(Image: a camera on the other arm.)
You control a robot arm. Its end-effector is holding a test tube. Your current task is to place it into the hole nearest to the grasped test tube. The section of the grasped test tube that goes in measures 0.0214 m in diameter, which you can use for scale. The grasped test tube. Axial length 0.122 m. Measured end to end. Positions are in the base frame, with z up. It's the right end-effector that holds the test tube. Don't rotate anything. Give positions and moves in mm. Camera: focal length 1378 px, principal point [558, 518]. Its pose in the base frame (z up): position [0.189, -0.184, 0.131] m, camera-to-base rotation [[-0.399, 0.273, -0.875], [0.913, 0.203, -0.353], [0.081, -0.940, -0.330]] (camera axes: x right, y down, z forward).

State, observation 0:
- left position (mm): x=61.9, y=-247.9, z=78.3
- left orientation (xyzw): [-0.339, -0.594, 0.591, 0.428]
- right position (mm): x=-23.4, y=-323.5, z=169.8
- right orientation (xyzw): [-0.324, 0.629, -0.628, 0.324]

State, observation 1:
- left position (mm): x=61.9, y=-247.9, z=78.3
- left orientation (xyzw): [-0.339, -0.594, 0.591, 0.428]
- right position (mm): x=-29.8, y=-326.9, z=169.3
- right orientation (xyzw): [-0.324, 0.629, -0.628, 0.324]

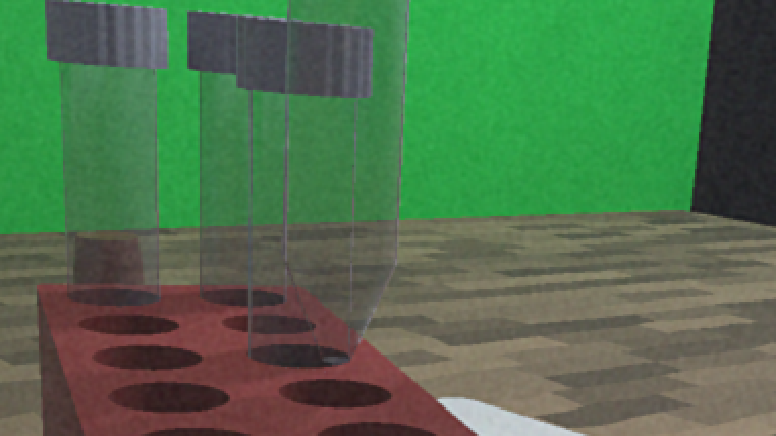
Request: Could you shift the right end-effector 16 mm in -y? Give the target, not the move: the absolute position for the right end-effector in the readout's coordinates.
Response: x=-29.8, y=-342.9, z=169.3
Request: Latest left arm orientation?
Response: [-0.339, -0.594, 0.591, 0.428]
